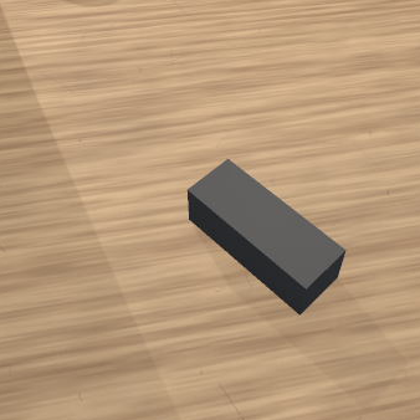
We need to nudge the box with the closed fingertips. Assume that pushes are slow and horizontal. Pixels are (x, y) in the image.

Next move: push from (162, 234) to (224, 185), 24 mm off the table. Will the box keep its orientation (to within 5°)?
No

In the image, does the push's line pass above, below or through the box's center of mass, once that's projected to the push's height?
Above it

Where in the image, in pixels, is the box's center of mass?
(262, 233)

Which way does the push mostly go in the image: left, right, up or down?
right
